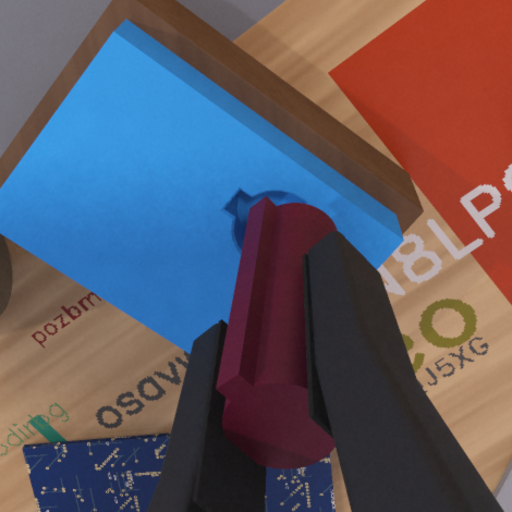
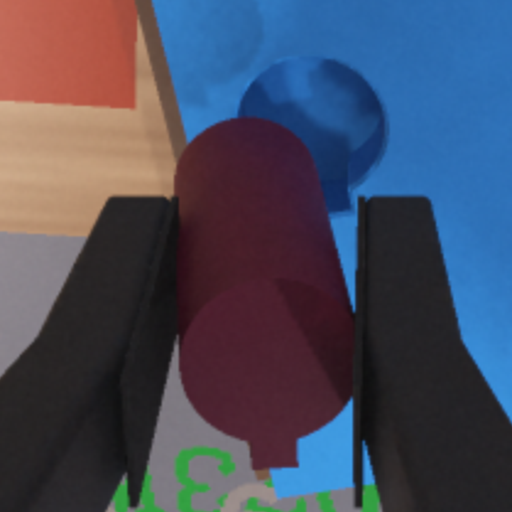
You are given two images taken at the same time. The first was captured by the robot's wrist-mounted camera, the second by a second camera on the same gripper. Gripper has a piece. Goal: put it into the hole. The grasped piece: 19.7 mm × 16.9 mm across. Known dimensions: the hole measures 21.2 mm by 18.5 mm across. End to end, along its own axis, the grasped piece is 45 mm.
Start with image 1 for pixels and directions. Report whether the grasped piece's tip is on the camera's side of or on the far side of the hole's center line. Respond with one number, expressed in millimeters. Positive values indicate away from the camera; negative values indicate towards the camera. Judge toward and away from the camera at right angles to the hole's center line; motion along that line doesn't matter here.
-5.8

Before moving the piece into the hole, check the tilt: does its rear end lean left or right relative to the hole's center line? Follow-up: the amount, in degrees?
3° left

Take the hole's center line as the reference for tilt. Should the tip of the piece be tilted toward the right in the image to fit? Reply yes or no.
no

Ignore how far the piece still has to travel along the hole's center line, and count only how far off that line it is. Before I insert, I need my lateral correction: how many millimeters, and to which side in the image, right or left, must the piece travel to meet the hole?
4.2 mm, left

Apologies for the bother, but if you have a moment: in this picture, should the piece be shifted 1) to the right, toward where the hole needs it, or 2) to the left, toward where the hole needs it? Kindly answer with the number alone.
2

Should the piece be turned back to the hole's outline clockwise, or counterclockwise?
counterclockwise

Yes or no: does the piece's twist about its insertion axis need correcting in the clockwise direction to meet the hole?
No

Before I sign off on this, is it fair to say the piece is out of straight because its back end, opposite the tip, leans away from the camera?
Yes

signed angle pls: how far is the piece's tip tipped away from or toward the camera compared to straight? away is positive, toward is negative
-7°
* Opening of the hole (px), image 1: (275, 230)
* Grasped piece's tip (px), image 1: (296, 238)
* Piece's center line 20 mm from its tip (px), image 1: (290, 307)
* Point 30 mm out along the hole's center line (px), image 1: (273, 310)
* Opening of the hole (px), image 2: (310, 128)
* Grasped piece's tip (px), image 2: (246, 186)
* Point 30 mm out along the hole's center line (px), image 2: (300, 233)
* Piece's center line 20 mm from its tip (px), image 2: (256, 253)
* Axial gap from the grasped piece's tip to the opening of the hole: 14.1 mm
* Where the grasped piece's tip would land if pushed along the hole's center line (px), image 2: (254, 139)
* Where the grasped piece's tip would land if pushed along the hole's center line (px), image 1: (295, 206)
